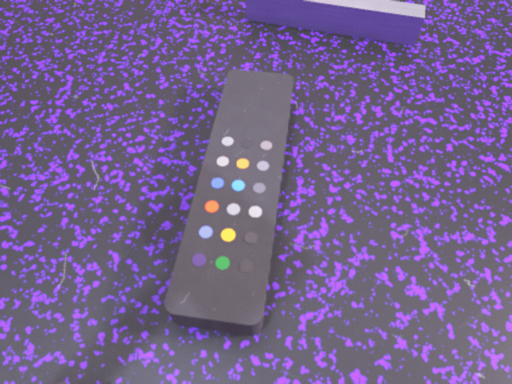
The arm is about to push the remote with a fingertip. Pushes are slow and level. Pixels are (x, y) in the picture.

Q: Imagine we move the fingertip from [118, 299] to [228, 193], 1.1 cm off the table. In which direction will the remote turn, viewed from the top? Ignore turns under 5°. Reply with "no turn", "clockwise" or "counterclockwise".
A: counterclockwise
